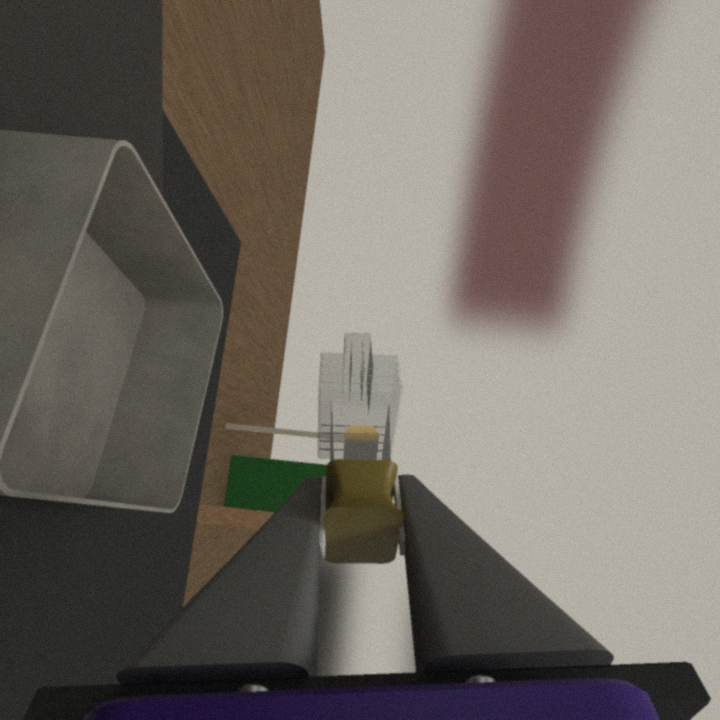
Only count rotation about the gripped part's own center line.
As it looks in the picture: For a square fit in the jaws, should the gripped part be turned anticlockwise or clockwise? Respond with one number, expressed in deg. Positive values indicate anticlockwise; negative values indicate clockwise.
+5.0
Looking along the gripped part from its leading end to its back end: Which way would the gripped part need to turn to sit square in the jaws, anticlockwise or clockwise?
clockwise
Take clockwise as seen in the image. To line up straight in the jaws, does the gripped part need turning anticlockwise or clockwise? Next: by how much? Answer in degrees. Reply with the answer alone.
5.0° anticlockwise
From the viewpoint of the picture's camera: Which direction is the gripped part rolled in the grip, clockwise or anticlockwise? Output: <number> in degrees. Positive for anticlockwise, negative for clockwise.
-5.0
